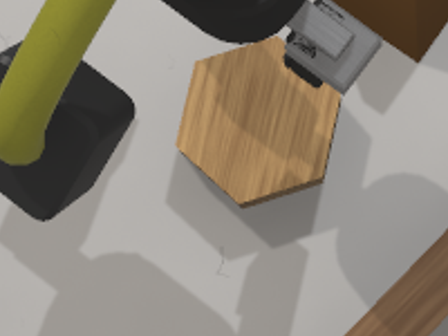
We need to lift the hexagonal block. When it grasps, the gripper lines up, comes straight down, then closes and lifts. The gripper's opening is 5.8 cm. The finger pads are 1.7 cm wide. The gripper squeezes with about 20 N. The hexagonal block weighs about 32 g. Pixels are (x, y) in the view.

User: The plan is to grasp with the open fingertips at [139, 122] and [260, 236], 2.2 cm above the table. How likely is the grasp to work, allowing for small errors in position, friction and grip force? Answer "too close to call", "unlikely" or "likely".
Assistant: too close to call
